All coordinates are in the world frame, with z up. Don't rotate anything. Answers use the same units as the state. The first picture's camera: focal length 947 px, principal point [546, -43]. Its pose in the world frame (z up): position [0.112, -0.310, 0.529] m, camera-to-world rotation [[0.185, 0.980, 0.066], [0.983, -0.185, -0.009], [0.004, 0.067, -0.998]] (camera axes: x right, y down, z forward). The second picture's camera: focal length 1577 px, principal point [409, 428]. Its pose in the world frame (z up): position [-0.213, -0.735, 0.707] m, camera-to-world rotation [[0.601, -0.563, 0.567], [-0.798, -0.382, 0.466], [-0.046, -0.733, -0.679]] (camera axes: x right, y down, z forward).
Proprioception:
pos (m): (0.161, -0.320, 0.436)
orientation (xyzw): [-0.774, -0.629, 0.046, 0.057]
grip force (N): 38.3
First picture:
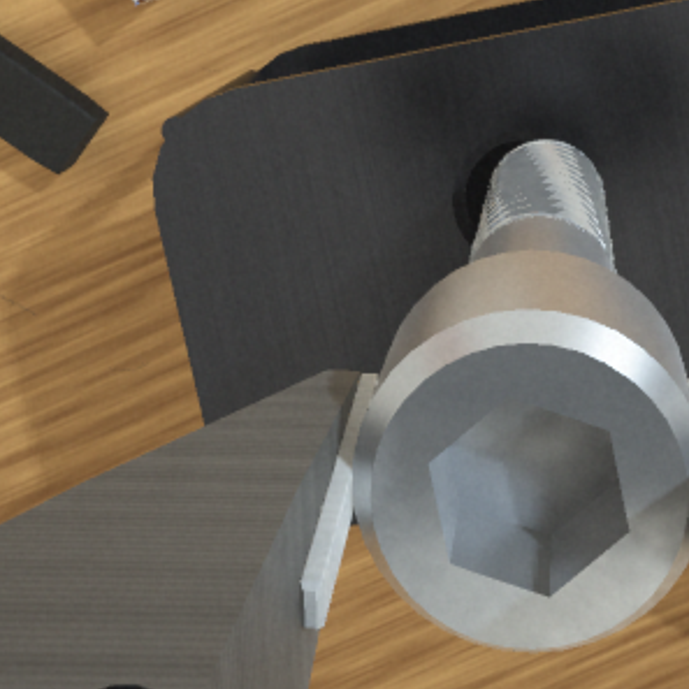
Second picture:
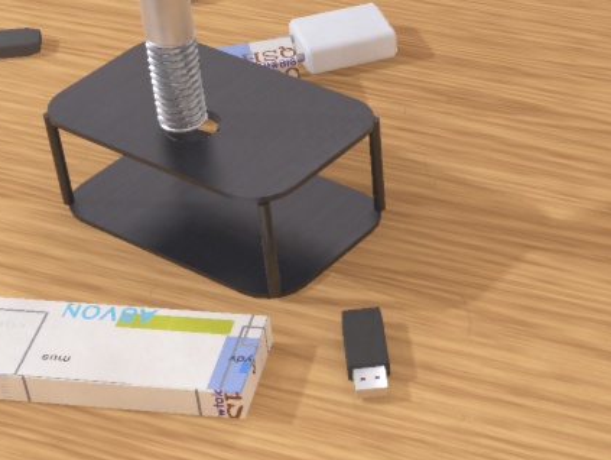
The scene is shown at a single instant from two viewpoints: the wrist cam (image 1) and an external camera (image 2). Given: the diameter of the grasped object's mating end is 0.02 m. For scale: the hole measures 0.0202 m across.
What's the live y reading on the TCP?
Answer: -0.320 m
